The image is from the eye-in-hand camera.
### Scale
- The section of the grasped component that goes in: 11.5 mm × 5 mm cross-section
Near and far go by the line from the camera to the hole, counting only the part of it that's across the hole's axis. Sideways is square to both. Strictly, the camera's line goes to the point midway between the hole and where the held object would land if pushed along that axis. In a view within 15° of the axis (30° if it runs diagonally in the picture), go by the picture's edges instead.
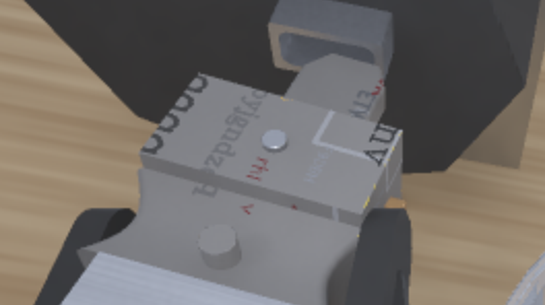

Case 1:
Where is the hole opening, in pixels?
(327, 56)
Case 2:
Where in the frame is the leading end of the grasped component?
(356, 68)
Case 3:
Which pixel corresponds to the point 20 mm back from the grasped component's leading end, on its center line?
(295, 172)
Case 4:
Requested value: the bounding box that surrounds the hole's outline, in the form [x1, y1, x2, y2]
[277, 30, 374, 80]
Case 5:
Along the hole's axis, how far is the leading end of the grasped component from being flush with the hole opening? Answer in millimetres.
1.4 mm
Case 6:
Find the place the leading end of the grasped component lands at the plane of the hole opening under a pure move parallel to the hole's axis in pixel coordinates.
(358, 61)
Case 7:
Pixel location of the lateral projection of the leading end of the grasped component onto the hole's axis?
(324, 63)
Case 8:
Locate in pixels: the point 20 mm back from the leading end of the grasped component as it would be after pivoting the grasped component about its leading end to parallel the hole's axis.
(316, 183)
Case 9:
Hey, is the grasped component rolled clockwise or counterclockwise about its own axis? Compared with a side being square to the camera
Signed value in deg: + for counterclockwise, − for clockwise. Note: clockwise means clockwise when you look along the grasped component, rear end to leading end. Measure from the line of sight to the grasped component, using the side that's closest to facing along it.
22
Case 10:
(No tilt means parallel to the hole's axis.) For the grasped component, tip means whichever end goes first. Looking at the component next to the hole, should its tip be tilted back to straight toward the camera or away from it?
Its tip should be tilted back toward the camera.
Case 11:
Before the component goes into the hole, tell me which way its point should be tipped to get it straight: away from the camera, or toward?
Toward
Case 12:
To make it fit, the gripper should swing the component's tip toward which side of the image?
Left
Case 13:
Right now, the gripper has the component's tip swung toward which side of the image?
Right
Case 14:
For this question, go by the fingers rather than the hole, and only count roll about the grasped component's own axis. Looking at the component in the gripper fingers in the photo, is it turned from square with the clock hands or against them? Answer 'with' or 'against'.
with
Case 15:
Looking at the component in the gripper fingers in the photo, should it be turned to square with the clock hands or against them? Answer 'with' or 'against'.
against
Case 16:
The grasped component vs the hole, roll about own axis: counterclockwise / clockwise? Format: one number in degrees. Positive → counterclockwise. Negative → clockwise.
1
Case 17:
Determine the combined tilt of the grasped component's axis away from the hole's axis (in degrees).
8 degrees
